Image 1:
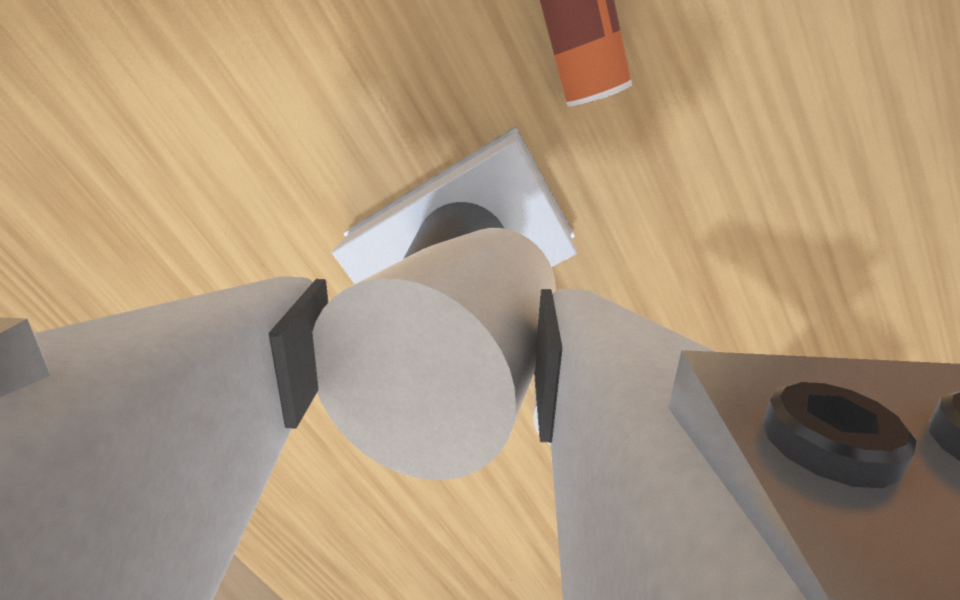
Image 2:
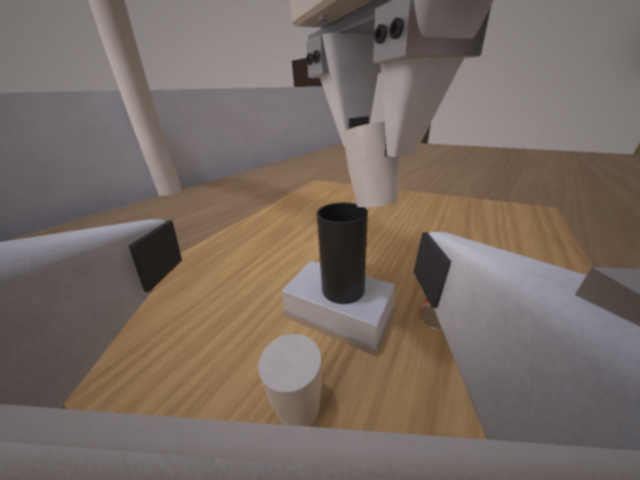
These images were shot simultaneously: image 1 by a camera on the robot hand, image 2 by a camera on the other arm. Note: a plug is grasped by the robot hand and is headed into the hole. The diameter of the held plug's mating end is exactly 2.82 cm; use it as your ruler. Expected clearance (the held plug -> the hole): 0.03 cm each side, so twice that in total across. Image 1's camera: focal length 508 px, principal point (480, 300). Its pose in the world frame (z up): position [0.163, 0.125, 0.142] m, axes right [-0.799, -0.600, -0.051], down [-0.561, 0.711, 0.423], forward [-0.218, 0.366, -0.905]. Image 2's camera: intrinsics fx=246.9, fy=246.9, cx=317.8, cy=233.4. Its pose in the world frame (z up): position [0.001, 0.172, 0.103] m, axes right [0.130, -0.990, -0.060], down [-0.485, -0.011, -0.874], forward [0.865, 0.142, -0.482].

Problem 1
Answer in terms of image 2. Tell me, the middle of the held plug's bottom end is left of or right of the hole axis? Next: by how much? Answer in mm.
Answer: 21 mm right

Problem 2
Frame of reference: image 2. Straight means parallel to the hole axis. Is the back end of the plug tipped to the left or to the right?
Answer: left

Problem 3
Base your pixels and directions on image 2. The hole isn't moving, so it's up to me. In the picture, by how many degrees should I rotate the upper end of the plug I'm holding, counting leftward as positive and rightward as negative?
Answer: -7°

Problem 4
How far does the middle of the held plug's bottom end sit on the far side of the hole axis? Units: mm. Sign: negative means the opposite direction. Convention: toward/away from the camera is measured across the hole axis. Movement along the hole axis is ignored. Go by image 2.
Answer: -1

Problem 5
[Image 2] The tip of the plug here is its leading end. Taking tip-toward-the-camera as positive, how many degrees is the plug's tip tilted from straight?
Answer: 15 degrees
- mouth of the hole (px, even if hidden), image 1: (440, 336)
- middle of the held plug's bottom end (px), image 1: (498, 284)
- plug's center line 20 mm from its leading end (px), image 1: (464, 322)
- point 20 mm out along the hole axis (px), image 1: (427, 387)
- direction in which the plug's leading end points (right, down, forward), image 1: [0.33, -0.35, 0.88]
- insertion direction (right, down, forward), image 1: [0.05, -0.42, 0.90]
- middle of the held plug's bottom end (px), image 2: (376, 203)
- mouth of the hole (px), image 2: (342, 211)
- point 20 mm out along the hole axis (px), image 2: (341, 179)
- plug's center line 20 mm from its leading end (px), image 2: (373, 168)
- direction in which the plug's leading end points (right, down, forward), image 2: [0.15, 0.96, 0.22]
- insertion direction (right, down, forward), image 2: [0.06, 0.87, 0.48]
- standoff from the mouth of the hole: 6 mm
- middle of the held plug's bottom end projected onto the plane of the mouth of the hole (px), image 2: (376, 212)
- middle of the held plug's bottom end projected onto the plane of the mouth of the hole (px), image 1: (499, 273)

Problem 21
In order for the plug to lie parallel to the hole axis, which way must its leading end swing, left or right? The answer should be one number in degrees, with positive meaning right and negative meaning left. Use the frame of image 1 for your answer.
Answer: -16

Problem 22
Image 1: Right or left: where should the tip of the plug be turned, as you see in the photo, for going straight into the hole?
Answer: left

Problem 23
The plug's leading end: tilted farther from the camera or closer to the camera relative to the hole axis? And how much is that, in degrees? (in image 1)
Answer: 1° farther
